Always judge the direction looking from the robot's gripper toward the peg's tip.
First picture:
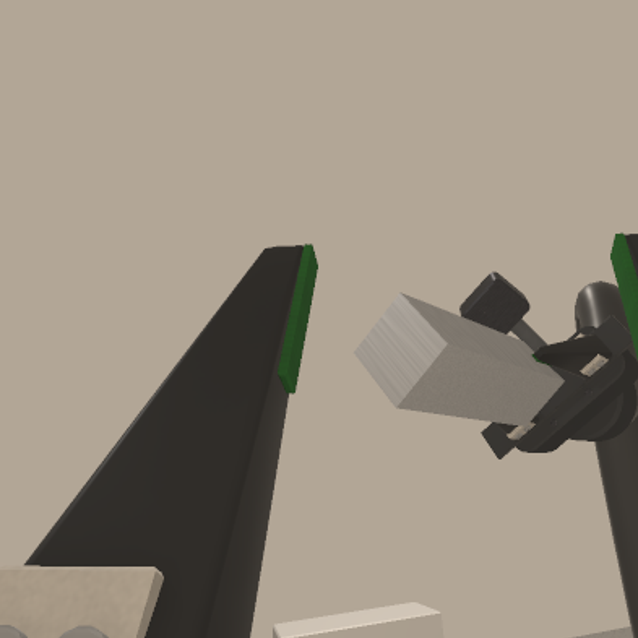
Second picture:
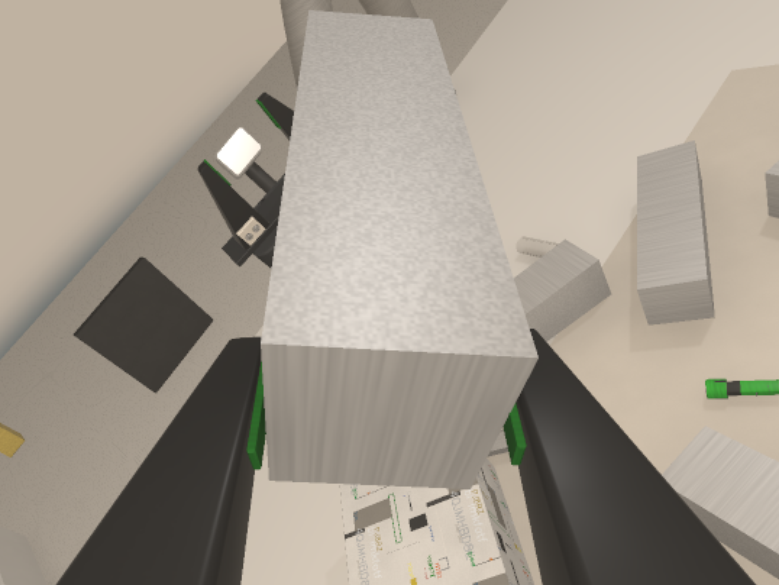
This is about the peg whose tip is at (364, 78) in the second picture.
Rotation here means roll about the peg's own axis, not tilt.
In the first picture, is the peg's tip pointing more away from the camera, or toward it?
toward
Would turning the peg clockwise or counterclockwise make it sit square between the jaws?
counterclockwise
